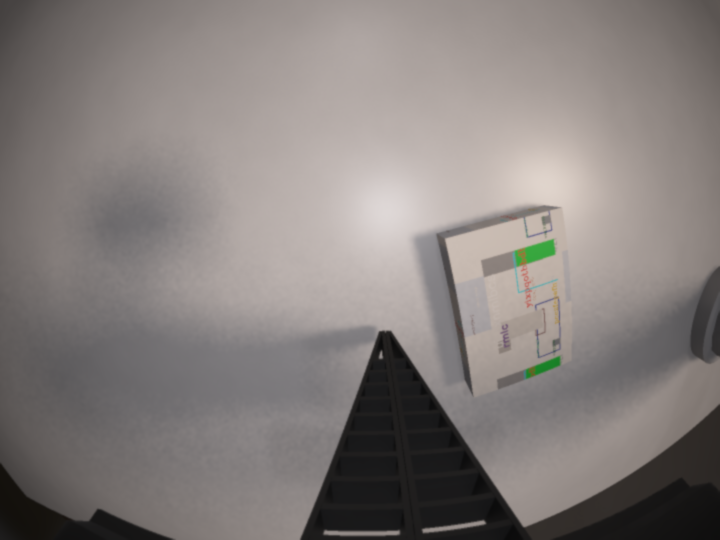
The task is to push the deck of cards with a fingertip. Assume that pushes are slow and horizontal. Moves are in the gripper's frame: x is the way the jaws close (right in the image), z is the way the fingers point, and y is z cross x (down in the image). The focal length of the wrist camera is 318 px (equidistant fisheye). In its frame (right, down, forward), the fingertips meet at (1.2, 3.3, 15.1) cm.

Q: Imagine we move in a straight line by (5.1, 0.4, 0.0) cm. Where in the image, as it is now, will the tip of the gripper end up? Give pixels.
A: (483, 342)

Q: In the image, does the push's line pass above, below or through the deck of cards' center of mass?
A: Below it

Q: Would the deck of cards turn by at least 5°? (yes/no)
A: yes
